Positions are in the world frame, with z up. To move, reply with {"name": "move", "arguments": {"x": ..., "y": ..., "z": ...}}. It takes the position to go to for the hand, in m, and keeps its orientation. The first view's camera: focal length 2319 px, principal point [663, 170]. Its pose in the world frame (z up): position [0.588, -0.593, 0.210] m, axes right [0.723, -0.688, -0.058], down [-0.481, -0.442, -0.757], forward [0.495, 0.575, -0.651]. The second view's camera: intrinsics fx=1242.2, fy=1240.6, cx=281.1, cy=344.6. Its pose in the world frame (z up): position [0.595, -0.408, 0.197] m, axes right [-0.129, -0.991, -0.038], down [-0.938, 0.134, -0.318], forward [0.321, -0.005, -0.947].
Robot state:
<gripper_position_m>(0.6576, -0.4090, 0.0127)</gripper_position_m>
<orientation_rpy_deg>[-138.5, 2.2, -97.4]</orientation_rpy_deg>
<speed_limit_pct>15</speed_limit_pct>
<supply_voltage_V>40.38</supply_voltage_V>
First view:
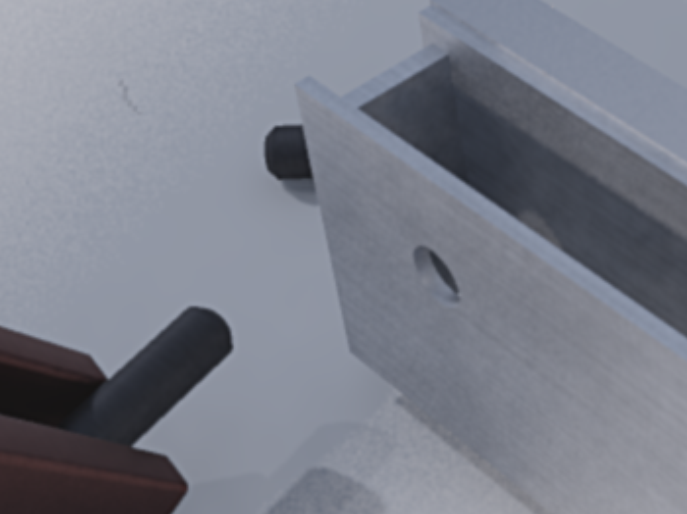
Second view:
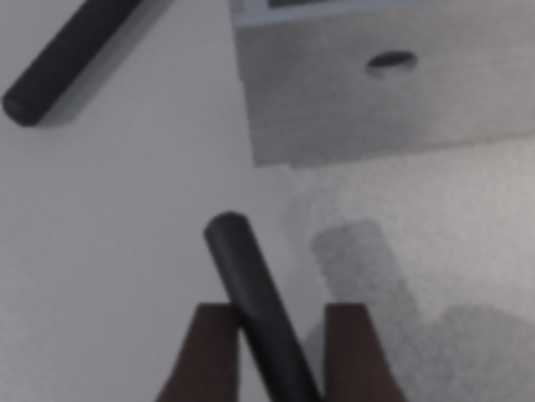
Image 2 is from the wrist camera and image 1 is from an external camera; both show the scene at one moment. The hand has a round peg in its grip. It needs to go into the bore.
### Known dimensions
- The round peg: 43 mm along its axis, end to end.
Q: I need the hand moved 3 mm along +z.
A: {"name": "move", "arguments": {"x": 0.6576, "y": -0.4090, "z": 0.0157}}
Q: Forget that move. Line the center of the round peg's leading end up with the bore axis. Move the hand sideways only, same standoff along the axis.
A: {"name": "move", "arguments": {"x": 0.6576, "y": -0.4377, "z": 0.0295}}
